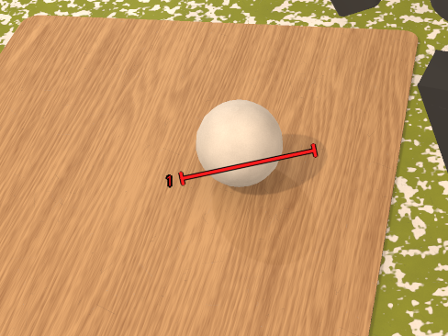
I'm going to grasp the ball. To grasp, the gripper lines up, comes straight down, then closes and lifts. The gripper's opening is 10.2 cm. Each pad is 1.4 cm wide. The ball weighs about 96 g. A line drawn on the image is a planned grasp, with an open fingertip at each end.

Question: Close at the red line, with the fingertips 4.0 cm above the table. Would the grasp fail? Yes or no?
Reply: Yes
